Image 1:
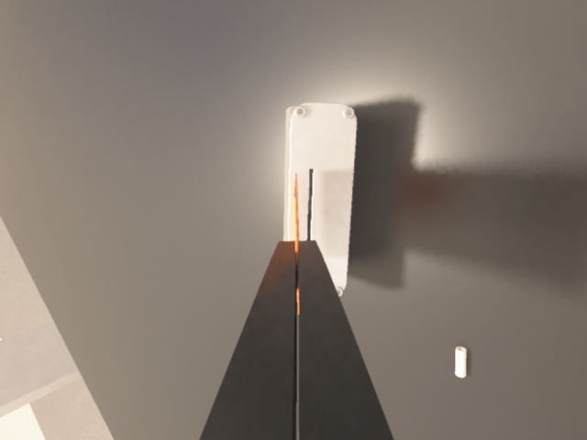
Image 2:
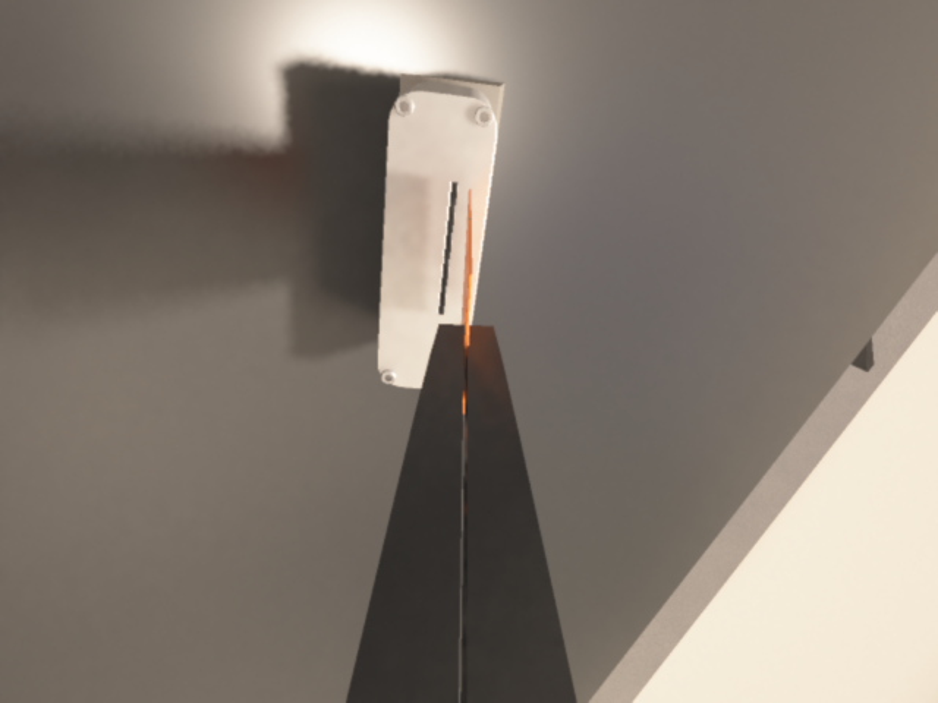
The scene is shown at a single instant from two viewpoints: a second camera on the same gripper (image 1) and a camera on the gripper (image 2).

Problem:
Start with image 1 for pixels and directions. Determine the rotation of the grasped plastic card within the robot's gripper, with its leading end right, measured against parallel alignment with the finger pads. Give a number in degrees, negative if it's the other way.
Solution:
0
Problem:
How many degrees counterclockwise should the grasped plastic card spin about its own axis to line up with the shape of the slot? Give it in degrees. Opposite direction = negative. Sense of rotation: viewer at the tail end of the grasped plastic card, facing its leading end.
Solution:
-4
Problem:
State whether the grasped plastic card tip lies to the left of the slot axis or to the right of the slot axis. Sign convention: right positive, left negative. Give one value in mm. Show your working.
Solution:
Leading end at (297, 217), slot at (309, 213)
Gap along the axis ≈ 7.8 mm
Pushed straight in, it lands at (297, 214)
Its miss has a component of 11.9 px left
Scale that way ≈ 1.59 px/mm
Offset = 11.9 / 1.59 = 7.5 mm
=> -7.5
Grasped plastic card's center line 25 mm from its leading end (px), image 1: (297, 227)
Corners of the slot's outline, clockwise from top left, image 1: (309, 168), (313, 168), (310, 255), (306, 255)
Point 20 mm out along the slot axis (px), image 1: (311, 220)
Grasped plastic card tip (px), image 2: (465, 259)
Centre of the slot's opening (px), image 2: (447, 252)
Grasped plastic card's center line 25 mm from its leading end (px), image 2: (465, 283)
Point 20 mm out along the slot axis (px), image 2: (445, 270)
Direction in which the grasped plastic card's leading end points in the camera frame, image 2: [0.00, -0.49, 0.87]
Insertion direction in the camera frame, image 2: [0.00, -0.49, 0.87]
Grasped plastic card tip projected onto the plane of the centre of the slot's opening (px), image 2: (466, 252)
